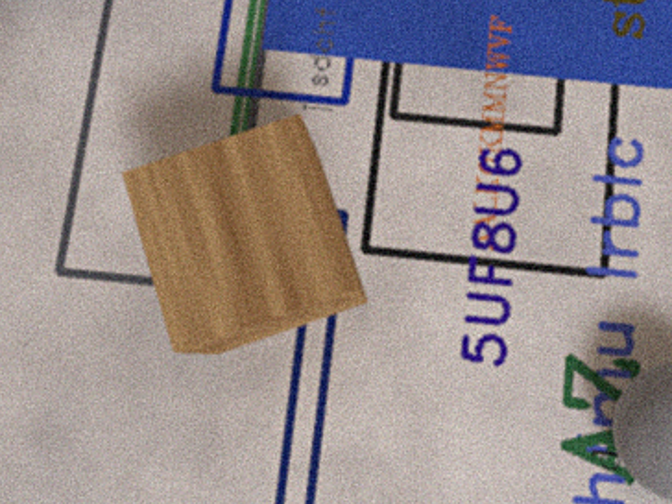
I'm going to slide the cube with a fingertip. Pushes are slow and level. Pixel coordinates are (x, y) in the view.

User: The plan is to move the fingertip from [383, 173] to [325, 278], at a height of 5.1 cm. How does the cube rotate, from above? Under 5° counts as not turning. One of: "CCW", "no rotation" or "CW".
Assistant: CW

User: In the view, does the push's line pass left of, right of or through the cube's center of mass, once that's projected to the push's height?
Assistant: Right of it

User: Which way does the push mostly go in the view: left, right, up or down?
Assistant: down
